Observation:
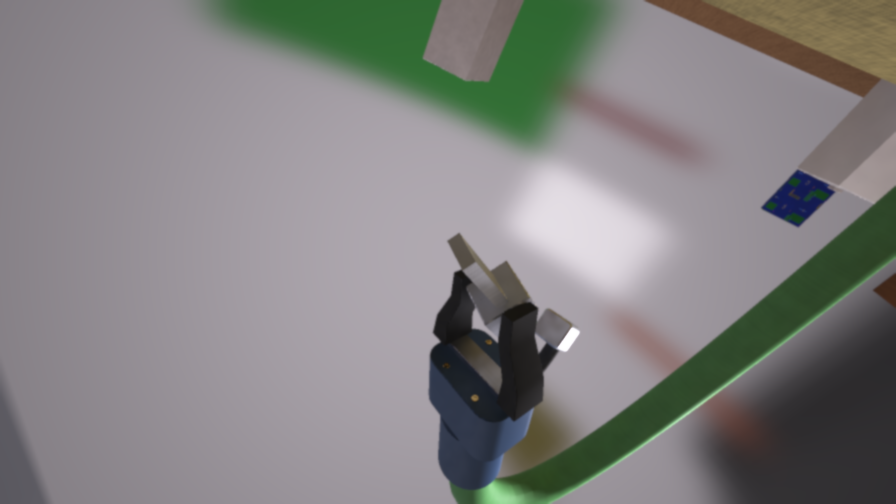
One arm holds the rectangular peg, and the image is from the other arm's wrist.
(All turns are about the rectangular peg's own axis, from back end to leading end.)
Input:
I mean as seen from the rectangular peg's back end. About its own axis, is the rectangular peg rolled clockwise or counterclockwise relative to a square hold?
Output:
Counterclockwise
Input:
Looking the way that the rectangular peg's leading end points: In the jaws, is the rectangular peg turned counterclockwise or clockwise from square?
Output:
Counterclockwise
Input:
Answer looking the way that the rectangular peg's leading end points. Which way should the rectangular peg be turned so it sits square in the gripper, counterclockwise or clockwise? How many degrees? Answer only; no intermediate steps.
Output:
Clockwise, 18.5 degrees
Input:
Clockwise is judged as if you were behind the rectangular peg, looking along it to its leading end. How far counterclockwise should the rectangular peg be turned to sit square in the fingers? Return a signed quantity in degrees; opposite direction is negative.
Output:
-18.5
